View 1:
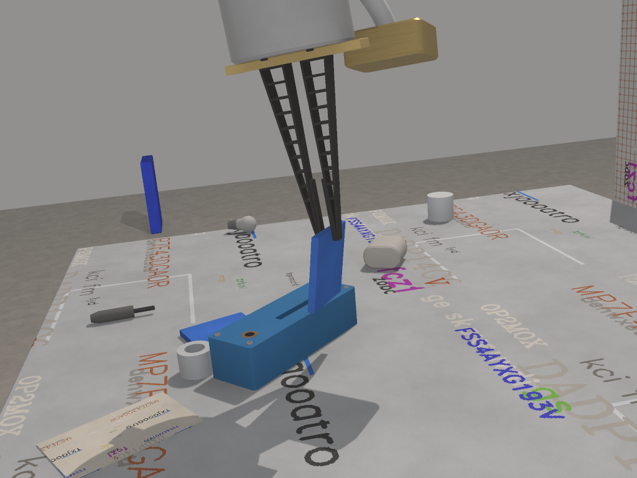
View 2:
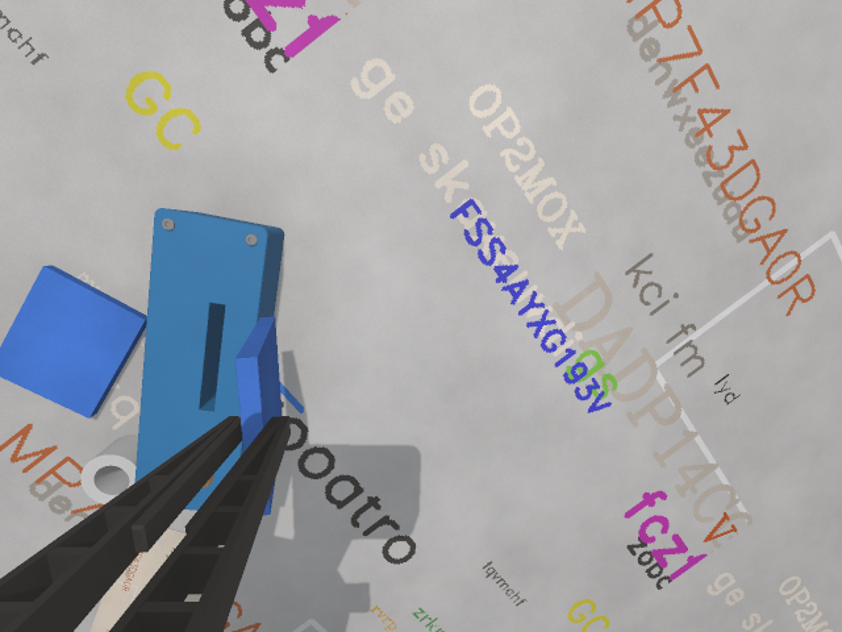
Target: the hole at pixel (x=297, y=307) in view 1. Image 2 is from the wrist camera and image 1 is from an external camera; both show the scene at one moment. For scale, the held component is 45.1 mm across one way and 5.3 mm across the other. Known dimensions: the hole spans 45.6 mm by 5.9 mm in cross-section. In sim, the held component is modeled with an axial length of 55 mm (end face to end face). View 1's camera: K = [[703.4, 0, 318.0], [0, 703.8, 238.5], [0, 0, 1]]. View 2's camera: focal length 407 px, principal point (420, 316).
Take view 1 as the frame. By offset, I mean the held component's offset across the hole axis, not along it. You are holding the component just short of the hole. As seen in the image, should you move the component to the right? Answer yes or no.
No
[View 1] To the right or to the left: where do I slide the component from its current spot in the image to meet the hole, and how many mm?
To the left, 20.5 mm
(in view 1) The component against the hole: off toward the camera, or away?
toward the camera
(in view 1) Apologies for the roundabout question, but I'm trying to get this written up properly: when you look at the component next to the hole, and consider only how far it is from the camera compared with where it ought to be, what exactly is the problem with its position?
It's too close to the camera
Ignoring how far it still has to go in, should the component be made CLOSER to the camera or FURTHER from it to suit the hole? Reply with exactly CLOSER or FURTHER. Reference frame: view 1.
FURTHER
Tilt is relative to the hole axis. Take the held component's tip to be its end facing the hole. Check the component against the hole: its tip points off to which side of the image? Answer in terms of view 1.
Left
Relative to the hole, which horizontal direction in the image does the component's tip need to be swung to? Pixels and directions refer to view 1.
Right
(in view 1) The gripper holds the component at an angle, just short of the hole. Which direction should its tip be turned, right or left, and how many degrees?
Right, 7 degrees
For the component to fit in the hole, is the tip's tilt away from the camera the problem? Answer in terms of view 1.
Yes
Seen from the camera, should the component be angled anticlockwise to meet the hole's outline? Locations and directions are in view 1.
No
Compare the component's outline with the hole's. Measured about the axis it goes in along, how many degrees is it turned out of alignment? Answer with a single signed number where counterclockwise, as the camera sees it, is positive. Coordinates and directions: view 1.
+11 degrees
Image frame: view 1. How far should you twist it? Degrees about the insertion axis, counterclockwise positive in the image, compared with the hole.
-11
